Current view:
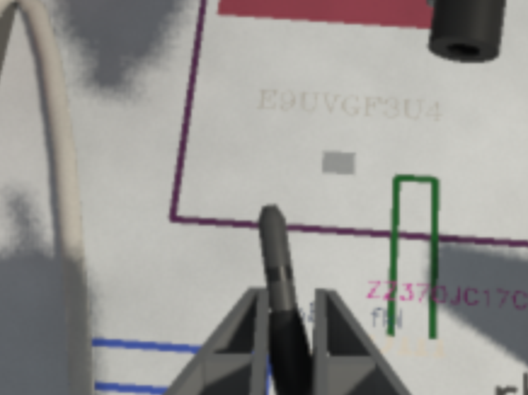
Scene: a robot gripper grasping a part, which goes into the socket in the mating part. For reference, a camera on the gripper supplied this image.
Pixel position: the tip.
[269, 205]

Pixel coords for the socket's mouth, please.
[463, 50]

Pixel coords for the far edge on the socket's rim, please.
[461, 56]

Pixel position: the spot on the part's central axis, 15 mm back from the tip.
[282, 301]

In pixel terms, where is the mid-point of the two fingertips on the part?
[291, 314]

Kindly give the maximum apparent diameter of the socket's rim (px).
33 px

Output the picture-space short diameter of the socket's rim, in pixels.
12 px

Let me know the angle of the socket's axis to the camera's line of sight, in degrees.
70°

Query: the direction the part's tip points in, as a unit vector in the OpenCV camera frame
[-0.14, -0.99, 0.00]

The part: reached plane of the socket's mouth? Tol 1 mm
No

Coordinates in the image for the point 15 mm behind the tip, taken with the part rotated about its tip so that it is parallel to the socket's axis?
[253, 301]

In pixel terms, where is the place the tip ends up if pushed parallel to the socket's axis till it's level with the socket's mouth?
[296, 43]

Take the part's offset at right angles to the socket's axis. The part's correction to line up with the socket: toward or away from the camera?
Toward

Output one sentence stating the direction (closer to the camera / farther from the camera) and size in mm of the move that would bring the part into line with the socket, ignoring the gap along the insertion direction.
Move it 7.7 mm closer to the camera.

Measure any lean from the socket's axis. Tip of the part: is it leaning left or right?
Left.

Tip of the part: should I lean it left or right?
Right.

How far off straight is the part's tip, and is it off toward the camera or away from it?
10°, toward the camera

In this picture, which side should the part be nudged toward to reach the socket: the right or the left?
It should be nudged toward the right.
